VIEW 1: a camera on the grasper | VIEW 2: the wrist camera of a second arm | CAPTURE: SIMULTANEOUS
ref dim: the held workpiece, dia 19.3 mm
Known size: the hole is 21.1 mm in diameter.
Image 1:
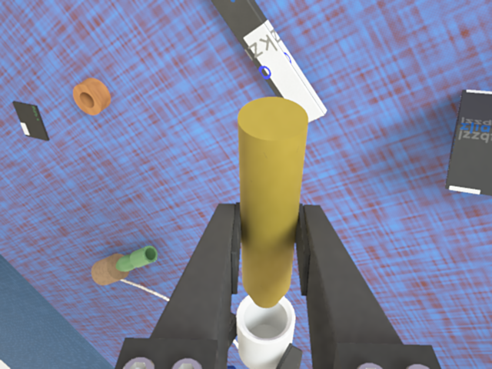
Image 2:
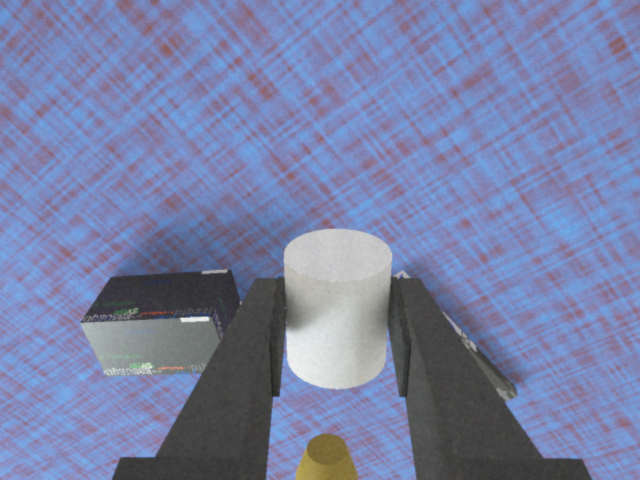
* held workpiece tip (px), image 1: [265, 295]
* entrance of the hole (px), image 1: [265, 315]
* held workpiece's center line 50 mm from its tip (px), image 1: [268, 218]
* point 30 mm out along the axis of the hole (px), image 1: [267, 281]
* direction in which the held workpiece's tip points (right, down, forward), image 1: [0.01, 0.70, 0.72]
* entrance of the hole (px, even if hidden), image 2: [336, 356]
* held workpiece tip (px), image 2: [326, 448]
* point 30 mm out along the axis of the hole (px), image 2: [335, 433]
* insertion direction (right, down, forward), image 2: [0.00, -0.88, -0.47]
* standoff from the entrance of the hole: 30 mm
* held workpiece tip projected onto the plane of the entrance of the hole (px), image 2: [327, 370]
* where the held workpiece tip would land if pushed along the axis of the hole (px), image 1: [264, 328]

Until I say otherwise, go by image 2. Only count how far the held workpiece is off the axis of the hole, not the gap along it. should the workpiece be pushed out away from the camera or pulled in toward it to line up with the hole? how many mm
pushed out away from the camera, 6 mm

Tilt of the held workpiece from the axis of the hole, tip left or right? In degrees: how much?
0°

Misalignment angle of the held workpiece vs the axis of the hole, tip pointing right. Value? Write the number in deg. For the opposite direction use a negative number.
0

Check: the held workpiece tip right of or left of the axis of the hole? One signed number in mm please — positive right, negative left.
-2

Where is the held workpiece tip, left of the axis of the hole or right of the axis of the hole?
left
